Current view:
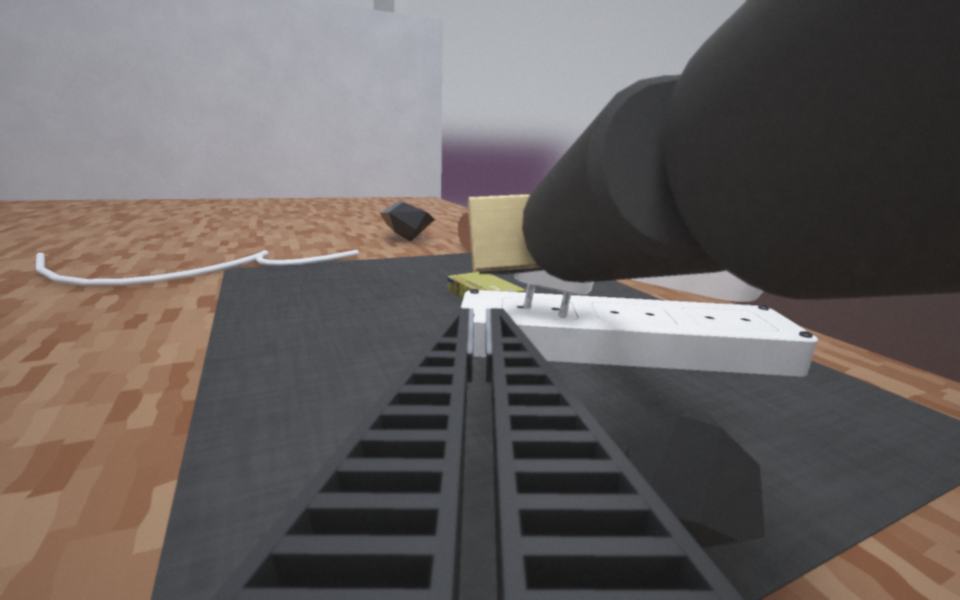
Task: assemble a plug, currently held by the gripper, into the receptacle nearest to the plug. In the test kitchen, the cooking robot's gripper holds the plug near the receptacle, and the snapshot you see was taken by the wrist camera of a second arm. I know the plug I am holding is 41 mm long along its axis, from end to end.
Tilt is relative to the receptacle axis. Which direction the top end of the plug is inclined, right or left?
It is inclined to the right.
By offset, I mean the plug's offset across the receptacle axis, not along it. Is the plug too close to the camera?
Yes.
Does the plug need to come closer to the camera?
No.
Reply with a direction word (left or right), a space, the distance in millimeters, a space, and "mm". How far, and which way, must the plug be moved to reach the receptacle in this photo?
left 3 mm
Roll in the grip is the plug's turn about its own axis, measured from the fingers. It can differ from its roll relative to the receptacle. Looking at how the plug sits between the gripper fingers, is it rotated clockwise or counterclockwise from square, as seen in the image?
Clockwise
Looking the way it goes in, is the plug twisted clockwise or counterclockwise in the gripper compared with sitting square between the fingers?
It's twisted clockwise in the gripper.
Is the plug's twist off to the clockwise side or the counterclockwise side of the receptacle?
clockwise
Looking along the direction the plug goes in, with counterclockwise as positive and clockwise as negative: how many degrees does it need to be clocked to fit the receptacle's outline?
14°
